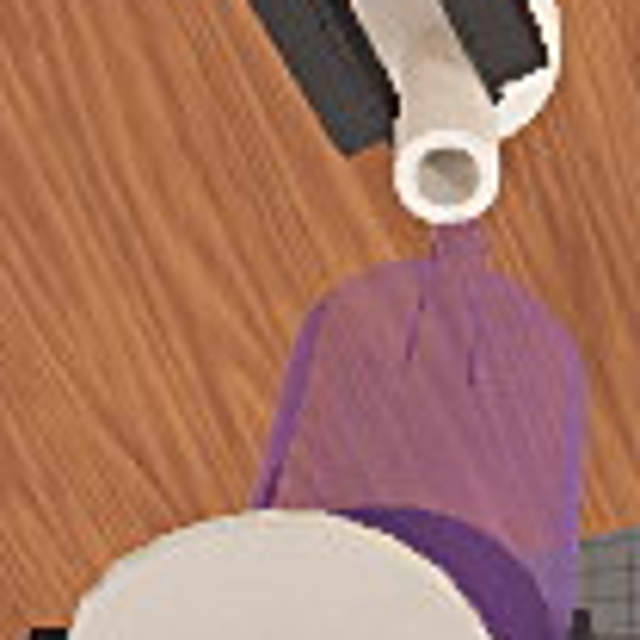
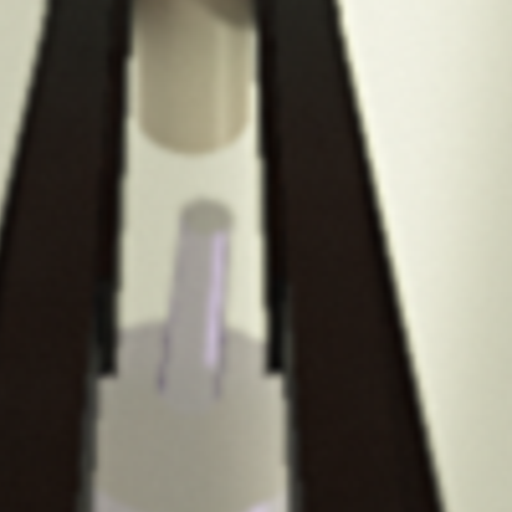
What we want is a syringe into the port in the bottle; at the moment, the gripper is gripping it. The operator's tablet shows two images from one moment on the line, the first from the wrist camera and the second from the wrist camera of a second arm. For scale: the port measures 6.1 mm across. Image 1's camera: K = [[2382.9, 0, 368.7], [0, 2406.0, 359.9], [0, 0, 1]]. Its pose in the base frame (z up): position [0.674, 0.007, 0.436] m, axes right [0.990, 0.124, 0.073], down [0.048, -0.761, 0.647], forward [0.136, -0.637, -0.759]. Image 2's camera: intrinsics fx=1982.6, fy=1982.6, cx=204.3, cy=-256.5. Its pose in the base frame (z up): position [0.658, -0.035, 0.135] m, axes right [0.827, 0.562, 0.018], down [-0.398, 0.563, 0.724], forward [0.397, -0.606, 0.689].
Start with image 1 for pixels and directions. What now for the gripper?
Swing the syringe's back end 5 degrees to the right, pivoting on its leading end. Move the syringe 1.1 mm to the left. Then guide it straight in.
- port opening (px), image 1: (447, 176)
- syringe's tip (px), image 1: (460, 237)
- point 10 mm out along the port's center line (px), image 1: (447, 231)
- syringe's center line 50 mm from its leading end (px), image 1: (403, 597)
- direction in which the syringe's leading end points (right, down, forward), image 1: [0.11, -0.52, 0.85]
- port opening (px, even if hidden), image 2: (193, 114)
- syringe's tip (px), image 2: (207, 216)
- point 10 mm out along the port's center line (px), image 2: (193, 203)
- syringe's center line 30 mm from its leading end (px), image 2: (183, 458)
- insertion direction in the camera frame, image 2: [0.00, -0.84, -0.54]
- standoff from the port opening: 11.7 mm
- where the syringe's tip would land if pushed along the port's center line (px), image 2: (207, 112)
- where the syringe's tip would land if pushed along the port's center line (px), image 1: (460, 173)
